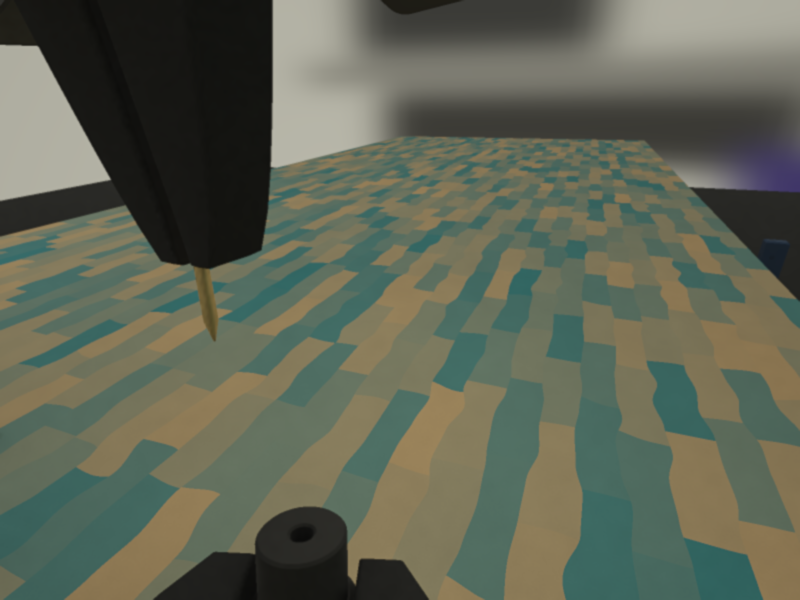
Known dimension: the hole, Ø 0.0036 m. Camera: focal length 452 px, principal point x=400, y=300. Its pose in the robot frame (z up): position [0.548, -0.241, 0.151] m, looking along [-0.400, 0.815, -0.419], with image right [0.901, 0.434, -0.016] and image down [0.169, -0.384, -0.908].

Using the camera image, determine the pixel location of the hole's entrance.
x=301, y=532
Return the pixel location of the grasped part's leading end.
x=214, y=341
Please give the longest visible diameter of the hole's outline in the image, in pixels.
25 px
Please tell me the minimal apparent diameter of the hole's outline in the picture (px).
16 px
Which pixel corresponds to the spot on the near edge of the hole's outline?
x=303, y=540
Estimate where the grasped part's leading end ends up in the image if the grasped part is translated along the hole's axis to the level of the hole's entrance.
x=222, y=458
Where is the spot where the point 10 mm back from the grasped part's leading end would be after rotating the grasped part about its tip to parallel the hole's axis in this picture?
x=211, y=287
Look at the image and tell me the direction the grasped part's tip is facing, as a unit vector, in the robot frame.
[0.23, -0.23, -0.95]
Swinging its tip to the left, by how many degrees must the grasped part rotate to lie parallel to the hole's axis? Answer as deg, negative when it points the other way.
+6
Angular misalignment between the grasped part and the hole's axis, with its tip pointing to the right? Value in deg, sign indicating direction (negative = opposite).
+6
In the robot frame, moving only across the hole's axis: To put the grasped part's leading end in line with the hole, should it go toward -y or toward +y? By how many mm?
-y, 9.6 mm
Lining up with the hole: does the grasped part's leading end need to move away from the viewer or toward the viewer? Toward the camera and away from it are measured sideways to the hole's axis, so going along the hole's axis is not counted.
Toward
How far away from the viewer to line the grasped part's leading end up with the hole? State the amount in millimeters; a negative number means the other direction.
-26.2
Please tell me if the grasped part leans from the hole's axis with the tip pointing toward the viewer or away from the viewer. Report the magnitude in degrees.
Toward, 5 deg
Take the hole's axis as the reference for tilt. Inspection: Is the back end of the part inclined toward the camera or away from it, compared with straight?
The back end is inclined 5° away from the camera.
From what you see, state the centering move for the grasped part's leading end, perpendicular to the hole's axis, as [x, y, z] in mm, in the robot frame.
[26.8, -9.6, 5.0]
